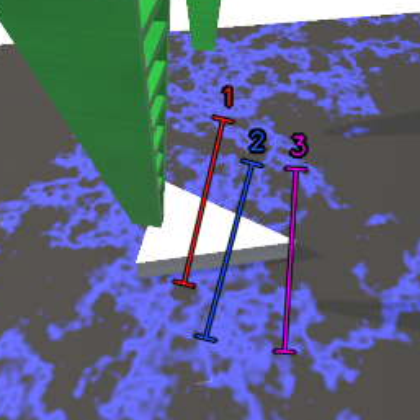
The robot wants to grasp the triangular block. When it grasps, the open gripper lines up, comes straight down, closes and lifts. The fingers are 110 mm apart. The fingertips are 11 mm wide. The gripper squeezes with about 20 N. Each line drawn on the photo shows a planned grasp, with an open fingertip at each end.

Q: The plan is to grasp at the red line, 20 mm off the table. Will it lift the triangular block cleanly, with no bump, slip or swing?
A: No.
